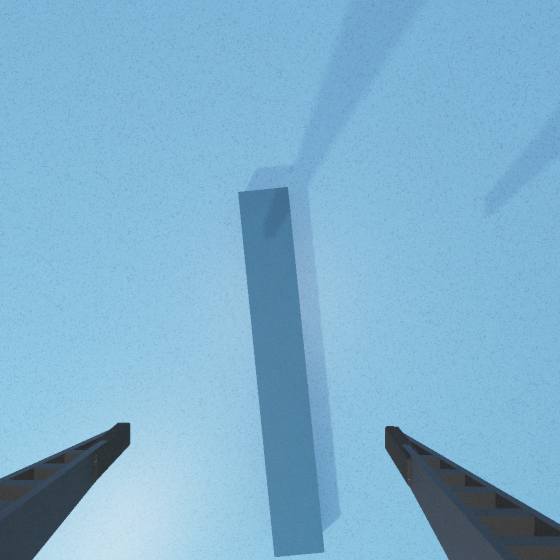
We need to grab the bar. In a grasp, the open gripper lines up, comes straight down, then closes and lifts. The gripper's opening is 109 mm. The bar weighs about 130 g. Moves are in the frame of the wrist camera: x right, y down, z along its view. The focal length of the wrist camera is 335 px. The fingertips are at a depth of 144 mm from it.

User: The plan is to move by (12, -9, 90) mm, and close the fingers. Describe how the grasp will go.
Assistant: It's held firmly, and lifts cleanly.

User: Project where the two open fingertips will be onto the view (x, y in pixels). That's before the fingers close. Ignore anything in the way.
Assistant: (205, 361) and (361, 363)

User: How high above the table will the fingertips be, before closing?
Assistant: 8 mm
